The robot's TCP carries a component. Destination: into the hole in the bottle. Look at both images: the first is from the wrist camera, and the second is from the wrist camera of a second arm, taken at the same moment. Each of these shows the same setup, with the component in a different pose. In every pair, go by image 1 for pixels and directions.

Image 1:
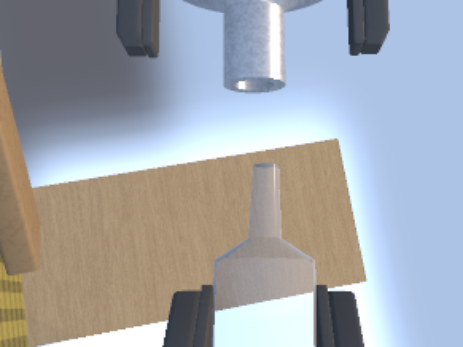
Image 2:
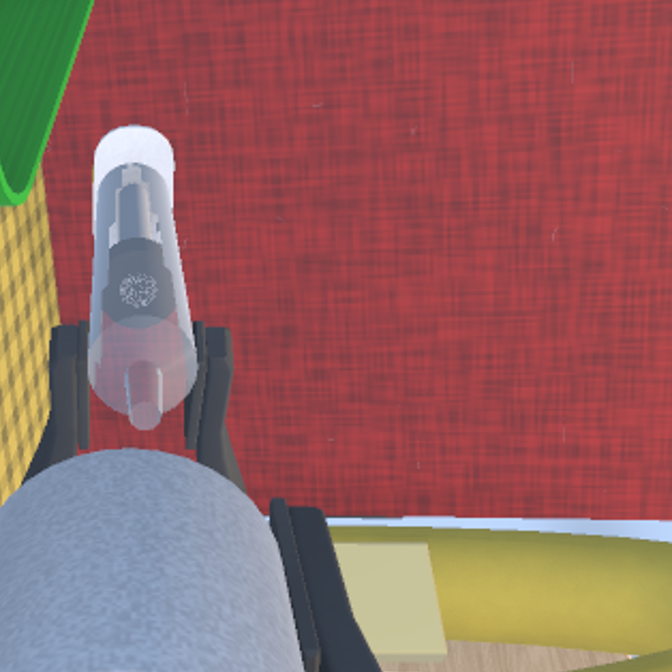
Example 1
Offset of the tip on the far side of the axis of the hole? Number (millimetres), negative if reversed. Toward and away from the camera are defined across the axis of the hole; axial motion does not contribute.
2.7

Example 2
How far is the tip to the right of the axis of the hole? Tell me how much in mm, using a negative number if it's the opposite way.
1.5

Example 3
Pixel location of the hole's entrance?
[254, 85]

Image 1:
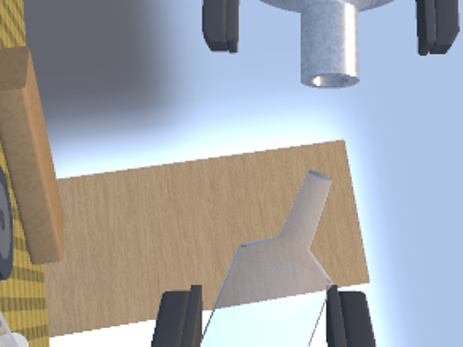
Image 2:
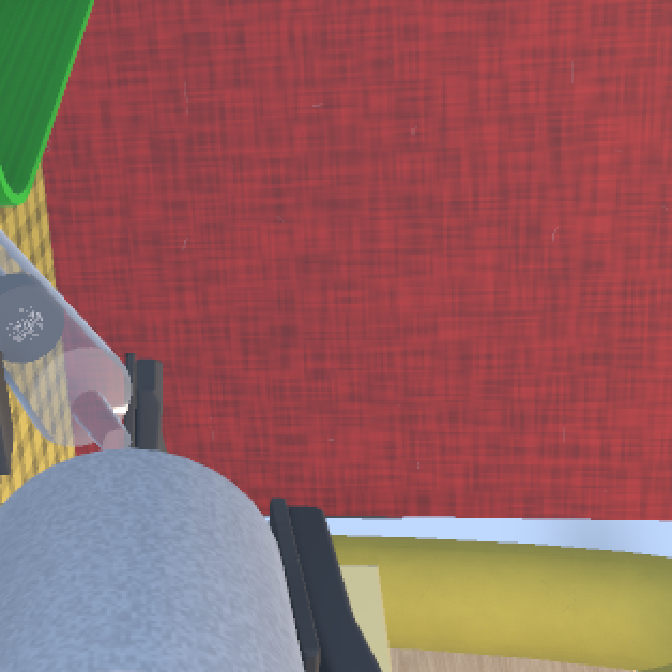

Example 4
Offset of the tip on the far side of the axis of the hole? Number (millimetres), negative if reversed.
-2.9

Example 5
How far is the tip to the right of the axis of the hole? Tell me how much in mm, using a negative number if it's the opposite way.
-1.6

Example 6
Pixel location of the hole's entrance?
[329, 81]
